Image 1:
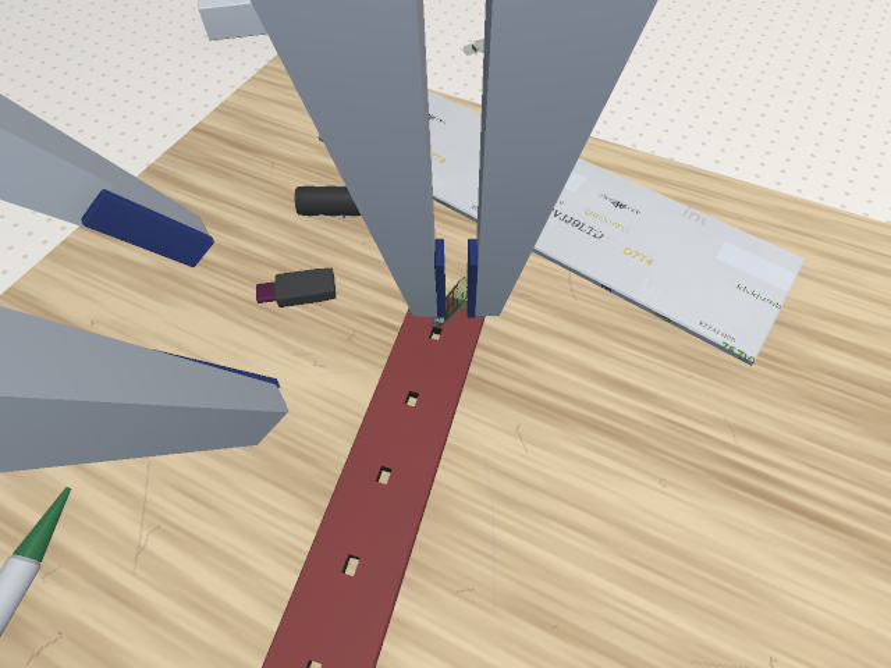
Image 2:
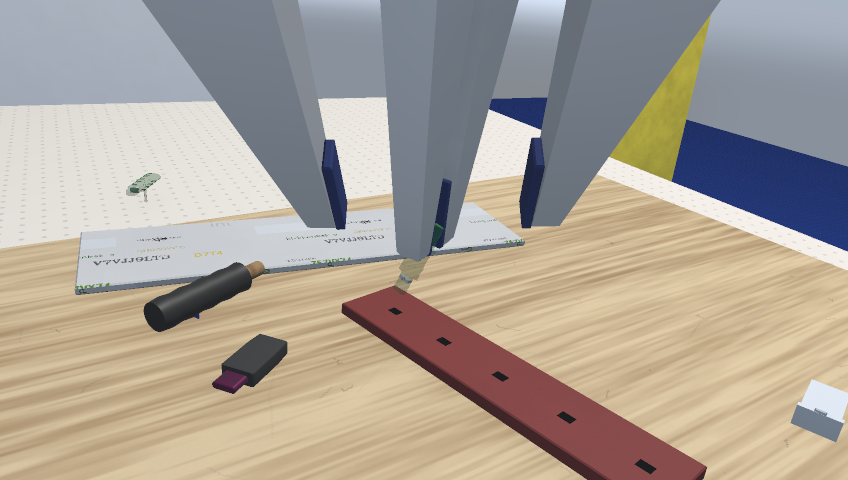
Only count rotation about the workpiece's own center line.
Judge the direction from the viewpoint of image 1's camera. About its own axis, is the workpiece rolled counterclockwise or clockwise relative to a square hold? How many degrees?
Clockwise, 10°
